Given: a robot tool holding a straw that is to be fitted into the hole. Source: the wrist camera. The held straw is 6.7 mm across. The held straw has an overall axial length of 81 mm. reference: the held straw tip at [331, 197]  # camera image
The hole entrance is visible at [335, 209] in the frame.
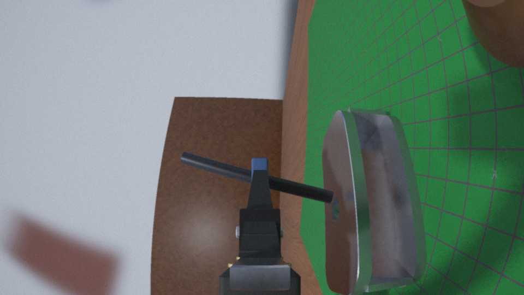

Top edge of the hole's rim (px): [335, 197]
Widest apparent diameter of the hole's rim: 23 px
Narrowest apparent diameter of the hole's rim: 7 px
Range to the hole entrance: 12.6 cm
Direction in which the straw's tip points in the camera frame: [0.96, 0.24, -0.12]
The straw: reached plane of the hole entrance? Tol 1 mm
No
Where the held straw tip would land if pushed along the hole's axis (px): [339, 197]
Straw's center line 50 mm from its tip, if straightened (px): [232, 193]
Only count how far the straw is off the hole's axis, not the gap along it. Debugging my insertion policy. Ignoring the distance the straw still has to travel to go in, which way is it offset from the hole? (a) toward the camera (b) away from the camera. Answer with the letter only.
a
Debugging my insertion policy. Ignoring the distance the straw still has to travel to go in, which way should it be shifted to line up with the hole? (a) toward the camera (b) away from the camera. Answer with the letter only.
b
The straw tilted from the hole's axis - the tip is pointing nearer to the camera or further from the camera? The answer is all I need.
Nearer
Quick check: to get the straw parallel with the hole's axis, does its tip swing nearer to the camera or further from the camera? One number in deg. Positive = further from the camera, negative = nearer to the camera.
3
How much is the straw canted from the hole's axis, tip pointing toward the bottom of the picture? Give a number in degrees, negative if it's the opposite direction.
12
